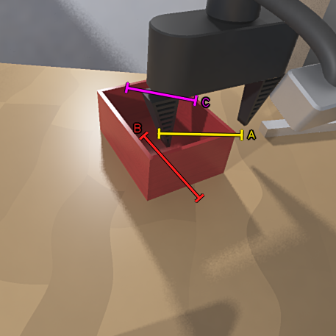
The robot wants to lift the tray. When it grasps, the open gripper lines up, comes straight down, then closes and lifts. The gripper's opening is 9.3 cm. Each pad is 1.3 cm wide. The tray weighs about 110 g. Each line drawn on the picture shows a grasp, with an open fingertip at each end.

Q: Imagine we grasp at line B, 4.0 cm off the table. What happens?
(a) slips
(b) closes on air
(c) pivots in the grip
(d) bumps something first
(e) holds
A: e
